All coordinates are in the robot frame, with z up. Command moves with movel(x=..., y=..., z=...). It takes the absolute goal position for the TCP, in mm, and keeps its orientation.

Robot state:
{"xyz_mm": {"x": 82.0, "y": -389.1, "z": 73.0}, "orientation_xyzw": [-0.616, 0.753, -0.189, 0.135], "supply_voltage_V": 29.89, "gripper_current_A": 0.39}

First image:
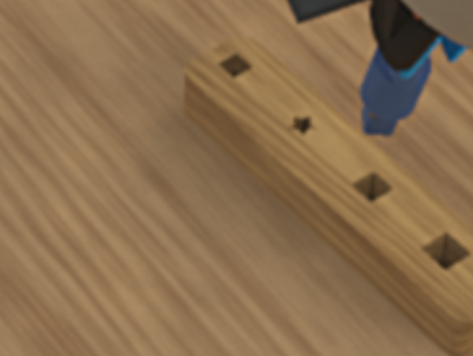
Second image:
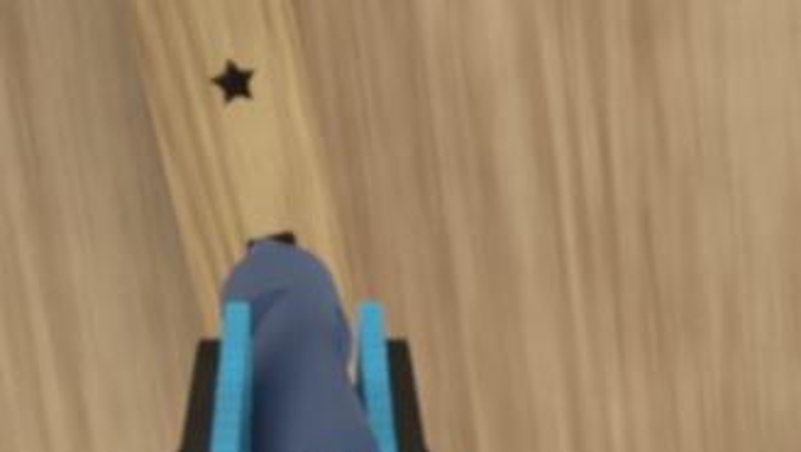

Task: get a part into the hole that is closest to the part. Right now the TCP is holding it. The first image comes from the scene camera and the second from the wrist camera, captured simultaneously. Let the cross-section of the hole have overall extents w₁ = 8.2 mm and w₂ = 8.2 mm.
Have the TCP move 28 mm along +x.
movel(x=110.0, y=-389.1, z=73.0)
